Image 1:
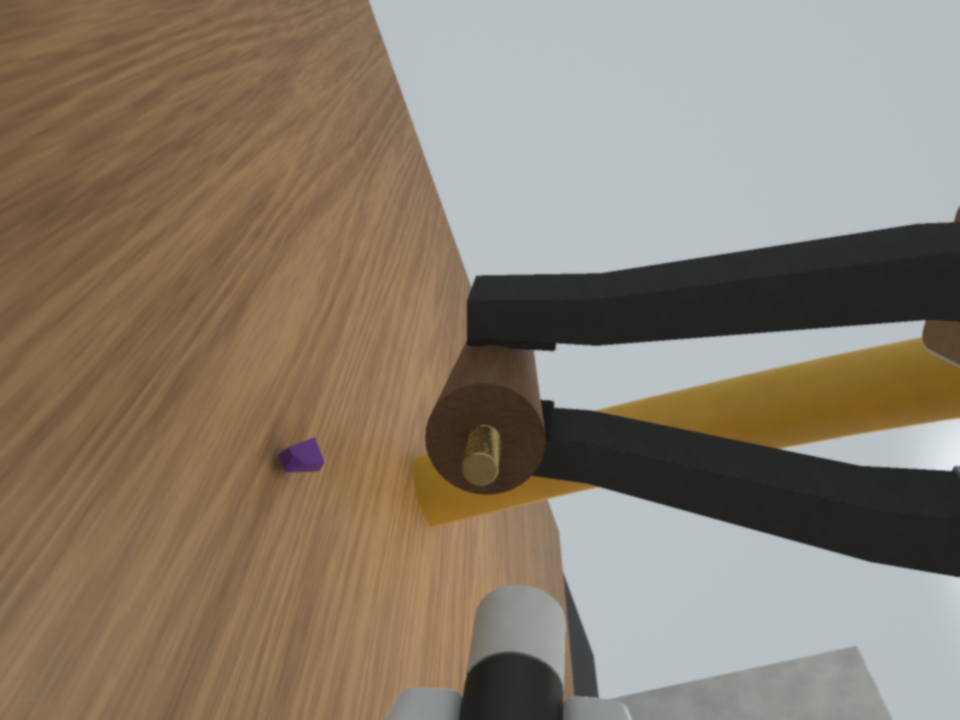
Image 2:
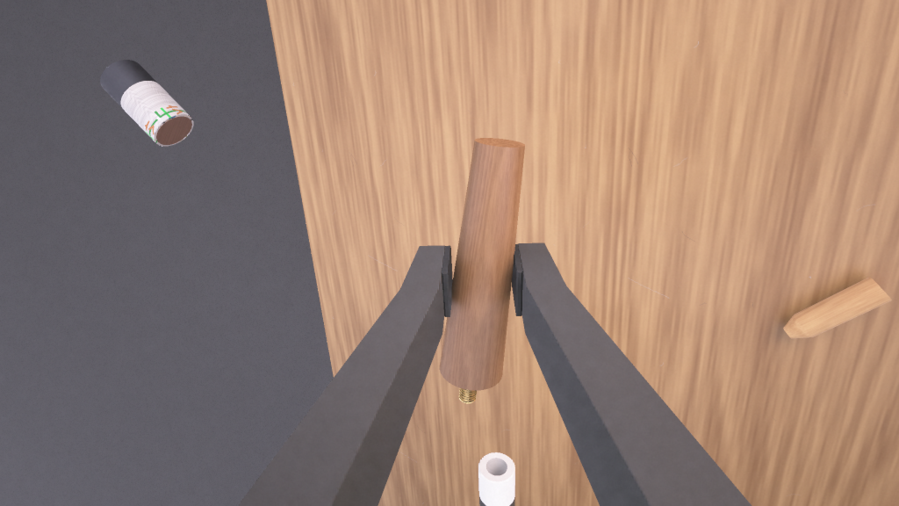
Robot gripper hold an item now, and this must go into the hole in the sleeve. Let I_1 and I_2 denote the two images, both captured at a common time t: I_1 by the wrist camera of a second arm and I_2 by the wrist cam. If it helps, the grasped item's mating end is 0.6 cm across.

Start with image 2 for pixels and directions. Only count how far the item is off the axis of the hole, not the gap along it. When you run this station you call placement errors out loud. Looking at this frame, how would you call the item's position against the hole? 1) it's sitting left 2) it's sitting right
1

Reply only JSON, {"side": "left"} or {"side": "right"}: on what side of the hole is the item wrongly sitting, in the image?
{"side": "left"}

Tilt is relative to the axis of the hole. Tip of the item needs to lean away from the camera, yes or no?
Yes

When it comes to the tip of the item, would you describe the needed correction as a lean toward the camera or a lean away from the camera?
Away

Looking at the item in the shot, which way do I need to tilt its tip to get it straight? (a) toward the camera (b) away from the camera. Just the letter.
b

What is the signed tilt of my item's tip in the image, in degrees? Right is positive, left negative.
-8°

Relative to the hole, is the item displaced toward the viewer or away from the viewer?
Away from the viewer

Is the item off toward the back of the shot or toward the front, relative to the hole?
Toward the back

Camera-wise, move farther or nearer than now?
Nearer
